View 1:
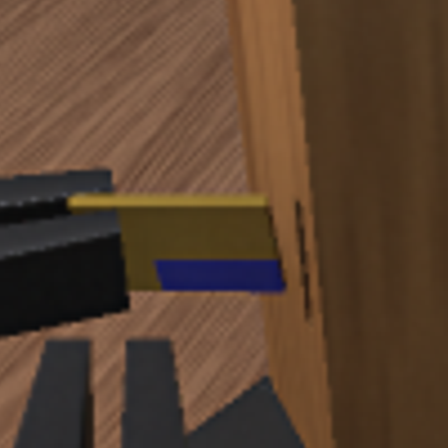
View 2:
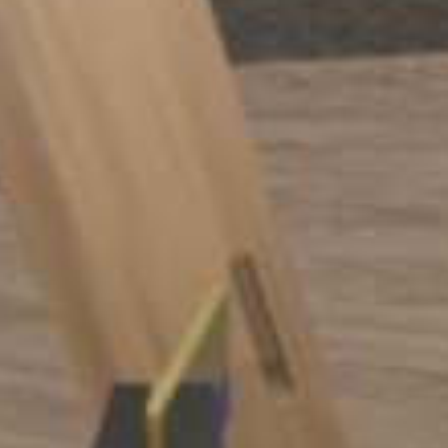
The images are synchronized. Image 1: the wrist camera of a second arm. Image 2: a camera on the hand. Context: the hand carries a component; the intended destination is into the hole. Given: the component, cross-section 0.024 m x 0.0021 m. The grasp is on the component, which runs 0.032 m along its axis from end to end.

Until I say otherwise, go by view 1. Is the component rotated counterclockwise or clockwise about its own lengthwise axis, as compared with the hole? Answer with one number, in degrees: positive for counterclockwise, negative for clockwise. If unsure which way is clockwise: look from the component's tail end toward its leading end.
-17
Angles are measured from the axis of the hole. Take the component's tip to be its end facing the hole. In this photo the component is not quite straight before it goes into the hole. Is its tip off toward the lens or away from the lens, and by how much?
Toward the lens, 21°
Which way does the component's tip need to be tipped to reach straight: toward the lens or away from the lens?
Away from the lens, by 21°.
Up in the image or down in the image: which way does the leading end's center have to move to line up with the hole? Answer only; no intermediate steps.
down
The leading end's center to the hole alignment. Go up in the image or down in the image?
down
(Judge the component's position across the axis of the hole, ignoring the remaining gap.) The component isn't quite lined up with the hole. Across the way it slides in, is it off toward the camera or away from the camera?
away
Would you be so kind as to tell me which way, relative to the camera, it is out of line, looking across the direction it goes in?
Away from the camera
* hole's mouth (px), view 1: [303, 265]
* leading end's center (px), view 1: [277, 245]
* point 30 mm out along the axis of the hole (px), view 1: [121, 316]
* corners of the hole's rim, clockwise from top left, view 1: [293, 193], [301, 206], [313, 333], [305, 320]
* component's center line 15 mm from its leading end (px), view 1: [185, 245]
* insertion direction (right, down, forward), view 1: [0.95, -0.25, 0.18]
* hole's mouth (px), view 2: [262, 330]
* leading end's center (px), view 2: [222, 351]
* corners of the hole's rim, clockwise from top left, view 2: [226, 261], [249, 253], [296, 396], [274, 404]
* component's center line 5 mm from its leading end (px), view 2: [213, 370]
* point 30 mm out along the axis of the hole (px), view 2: [304, 427]
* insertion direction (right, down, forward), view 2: [-0.16, -0.33, 0.93]
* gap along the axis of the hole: 2 mm
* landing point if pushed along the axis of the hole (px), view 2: [220, 345]
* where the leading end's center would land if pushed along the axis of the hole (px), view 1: [289, 242]
